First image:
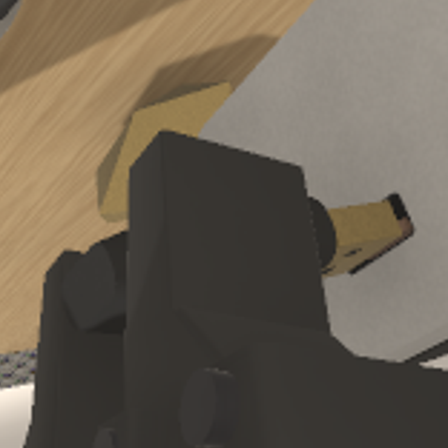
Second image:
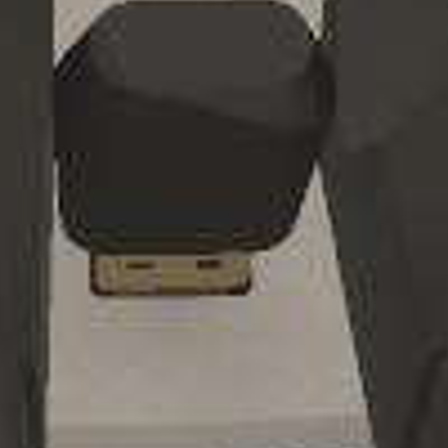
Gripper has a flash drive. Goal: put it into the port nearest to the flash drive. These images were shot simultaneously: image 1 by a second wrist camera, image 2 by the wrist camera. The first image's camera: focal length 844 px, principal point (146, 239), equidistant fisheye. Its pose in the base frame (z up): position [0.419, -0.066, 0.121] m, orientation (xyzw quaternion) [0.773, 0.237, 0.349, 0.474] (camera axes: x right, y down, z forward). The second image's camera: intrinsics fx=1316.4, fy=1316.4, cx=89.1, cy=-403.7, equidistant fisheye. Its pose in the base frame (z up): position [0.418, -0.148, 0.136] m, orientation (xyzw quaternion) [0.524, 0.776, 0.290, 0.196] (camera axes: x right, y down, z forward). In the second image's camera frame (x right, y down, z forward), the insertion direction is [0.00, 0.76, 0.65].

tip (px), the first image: (366, 238)
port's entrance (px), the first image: (373, 234)
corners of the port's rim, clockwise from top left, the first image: (335, 238), (396, 192), (414, 231), (350, 274)
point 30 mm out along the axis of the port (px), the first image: (162, 272)
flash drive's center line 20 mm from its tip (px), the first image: (233, 262)
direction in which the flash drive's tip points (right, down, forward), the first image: [0.86, -0.13, 0.49]
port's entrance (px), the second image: (171, 265)
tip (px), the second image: (170, 263)
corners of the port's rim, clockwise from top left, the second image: (93, 238), (246, 235), (249, 291), (93, 294)
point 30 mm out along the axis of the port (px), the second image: (194, 105)
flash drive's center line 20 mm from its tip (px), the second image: (184, 164)
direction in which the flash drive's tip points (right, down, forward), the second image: [0.00, 0.76, 0.65]
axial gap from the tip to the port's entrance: 1.2 mm
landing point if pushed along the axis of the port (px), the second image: (169, 268)
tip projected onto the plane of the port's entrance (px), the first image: (373, 236)
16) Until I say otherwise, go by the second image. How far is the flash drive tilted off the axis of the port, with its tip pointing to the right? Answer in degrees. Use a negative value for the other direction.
0
